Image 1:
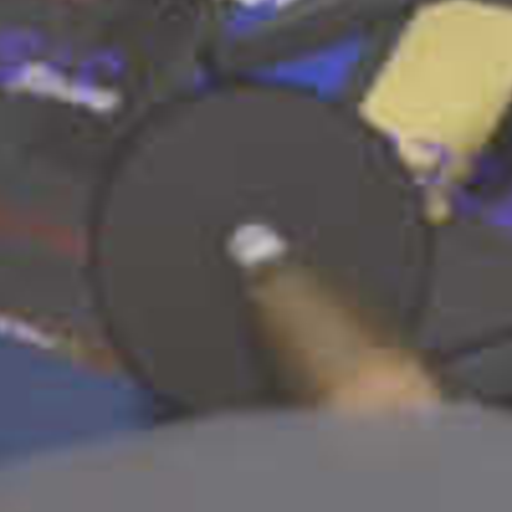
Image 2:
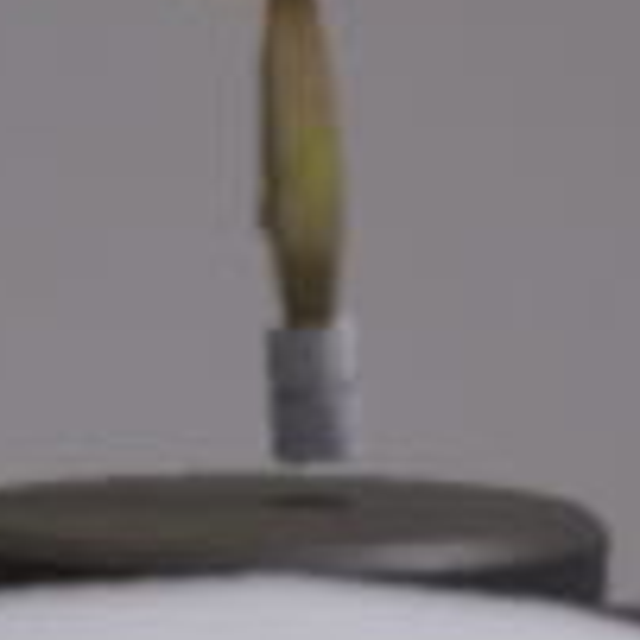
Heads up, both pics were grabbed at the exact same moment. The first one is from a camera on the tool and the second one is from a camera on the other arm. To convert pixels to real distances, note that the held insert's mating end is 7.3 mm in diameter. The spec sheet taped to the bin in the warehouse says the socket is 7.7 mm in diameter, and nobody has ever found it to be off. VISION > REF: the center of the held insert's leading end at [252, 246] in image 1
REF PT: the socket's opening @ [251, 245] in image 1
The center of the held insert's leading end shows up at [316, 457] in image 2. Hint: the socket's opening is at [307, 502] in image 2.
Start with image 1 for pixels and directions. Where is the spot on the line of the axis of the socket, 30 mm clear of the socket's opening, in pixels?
[278, 288]

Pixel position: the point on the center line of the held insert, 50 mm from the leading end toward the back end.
[335, 352]

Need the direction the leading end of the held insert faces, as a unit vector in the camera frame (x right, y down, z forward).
[-0.26, -0.42, 0.87]

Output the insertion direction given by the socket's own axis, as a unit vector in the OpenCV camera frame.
[-0.18, -0.36, 0.91]

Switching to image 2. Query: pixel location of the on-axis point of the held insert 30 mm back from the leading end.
[293, 82]

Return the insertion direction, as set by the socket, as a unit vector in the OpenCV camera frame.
[0.00, 0.97, 0.23]

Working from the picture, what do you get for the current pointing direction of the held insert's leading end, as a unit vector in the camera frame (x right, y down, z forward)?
[0.09, 0.96, 0.28]

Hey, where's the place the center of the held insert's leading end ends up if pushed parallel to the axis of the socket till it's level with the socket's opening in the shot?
[315, 502]

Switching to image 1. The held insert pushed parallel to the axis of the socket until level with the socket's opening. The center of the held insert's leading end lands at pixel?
[249, 241]

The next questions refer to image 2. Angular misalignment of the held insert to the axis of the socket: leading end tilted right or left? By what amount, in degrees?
right, 5 deg

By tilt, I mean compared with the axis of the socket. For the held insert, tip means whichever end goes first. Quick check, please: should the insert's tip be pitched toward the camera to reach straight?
Yes

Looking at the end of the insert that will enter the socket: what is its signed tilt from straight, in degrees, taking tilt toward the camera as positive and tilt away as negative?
-4°

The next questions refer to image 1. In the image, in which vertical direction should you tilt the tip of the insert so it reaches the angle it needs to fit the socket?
Down

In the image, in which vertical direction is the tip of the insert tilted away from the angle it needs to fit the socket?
Up
